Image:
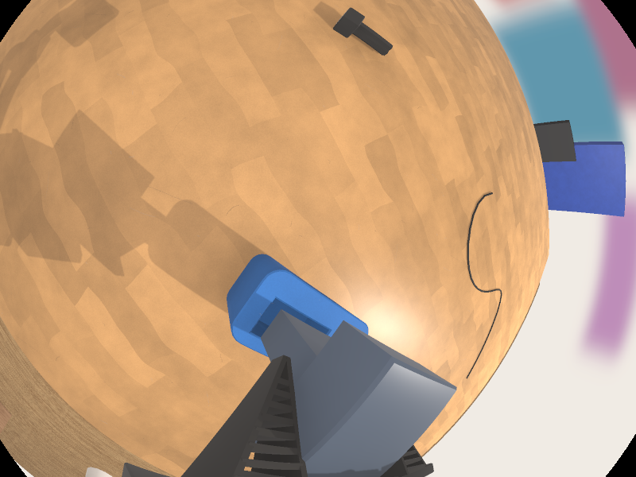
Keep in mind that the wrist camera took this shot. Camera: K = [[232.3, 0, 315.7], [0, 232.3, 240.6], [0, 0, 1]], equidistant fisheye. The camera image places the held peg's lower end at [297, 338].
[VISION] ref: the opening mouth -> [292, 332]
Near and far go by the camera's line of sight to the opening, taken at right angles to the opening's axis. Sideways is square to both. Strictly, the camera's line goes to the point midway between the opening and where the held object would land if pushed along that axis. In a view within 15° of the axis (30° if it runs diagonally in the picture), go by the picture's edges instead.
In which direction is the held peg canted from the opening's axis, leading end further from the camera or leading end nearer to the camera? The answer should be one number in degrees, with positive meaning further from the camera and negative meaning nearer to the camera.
0
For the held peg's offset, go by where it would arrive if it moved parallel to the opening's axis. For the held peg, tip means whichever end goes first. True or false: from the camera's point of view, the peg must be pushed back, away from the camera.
False
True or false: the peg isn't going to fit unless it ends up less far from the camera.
True
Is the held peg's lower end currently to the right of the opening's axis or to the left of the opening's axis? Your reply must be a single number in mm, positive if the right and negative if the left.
0
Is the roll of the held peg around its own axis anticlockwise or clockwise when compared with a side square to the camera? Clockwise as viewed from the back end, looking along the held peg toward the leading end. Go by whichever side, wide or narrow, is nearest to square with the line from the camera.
Anticlockwise
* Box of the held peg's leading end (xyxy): [260, 309, 330, 362]
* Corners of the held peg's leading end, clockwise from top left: [281, 309], [330, 337], [312, 362], [260, 337]
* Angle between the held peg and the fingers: 36°
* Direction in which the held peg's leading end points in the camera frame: [-0.40, -0.11, 0.91]
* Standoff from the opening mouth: 5 mm
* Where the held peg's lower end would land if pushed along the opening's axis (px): [294, 334]
